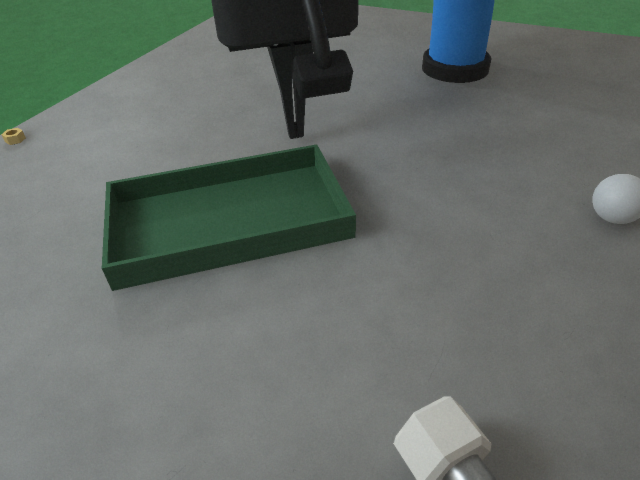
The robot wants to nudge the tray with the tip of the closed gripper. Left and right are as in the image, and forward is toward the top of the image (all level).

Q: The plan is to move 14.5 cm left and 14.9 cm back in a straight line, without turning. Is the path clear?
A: No
